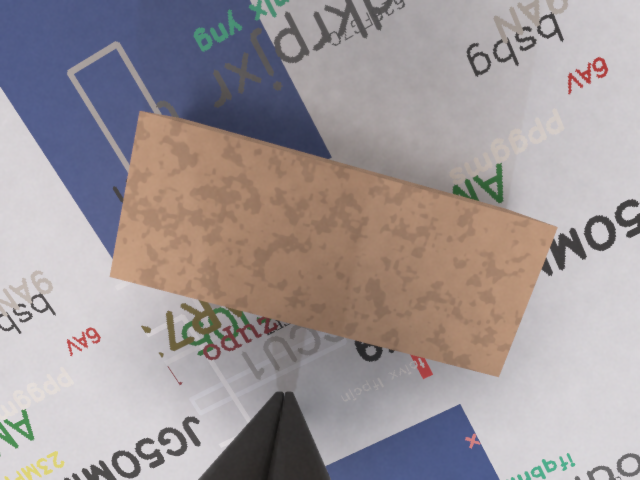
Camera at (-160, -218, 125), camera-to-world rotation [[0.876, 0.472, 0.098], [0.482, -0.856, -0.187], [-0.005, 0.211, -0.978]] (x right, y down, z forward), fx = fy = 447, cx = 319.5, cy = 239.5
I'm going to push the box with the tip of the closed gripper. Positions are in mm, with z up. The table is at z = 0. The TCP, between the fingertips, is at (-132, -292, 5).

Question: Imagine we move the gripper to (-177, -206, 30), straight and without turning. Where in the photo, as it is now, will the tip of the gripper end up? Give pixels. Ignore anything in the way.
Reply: (275, 47)

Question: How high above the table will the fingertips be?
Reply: 30 mm

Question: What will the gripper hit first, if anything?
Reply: The box

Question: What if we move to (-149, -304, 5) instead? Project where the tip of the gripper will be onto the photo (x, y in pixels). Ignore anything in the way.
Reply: (215, 420)

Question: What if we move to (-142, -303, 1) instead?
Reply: (239, 419)

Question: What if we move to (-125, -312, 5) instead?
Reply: (274, 473)
